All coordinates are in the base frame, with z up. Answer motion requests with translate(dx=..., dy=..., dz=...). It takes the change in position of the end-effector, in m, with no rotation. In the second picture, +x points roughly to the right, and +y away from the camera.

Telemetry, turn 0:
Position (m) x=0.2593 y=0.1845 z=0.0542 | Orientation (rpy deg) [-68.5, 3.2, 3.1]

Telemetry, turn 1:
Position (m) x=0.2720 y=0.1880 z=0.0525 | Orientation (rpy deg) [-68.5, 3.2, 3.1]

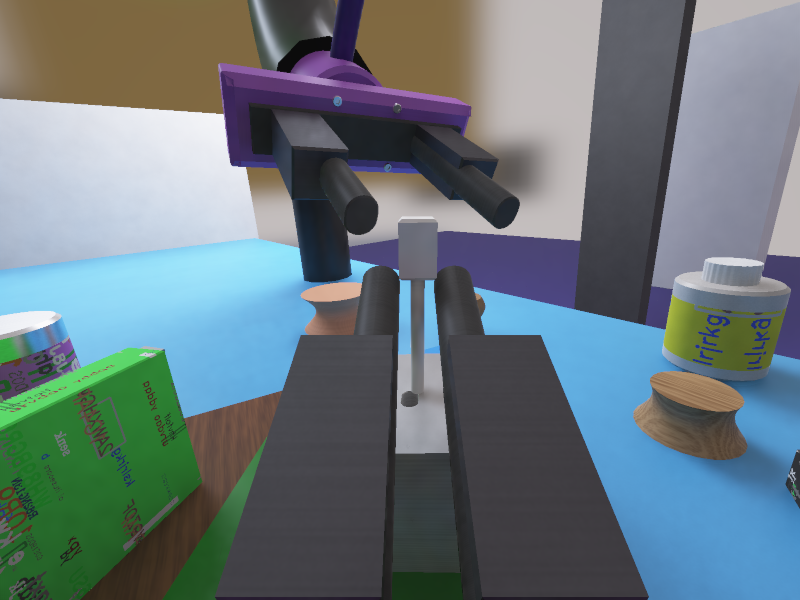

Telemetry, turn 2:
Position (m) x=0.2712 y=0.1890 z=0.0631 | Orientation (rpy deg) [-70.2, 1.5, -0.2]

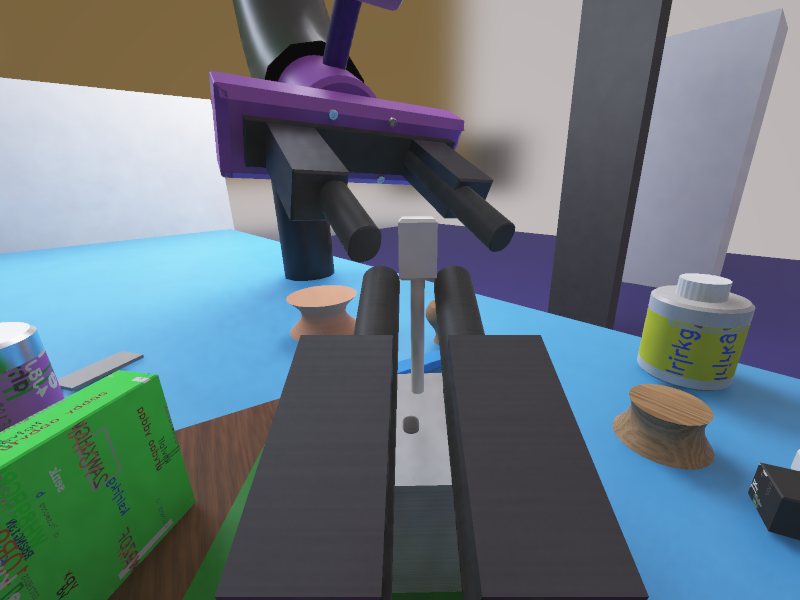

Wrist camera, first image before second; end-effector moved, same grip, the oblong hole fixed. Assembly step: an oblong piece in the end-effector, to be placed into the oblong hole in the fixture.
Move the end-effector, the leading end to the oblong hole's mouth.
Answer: translate(dx=-0.0025, dy=-0.0045, dz=-0.0119)
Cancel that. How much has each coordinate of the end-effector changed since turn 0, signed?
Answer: x=0.0119 y=0.0045 z=0.0089
